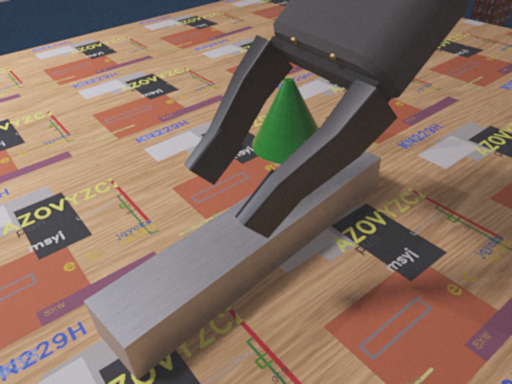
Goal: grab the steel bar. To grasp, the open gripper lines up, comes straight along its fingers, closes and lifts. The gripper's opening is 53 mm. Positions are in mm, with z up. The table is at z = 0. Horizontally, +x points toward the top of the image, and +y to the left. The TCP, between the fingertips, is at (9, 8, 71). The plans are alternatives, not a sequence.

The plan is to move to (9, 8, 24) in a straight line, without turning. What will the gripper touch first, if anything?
The steel bar

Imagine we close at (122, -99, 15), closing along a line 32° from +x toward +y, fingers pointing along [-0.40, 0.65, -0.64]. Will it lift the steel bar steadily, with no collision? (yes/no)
no
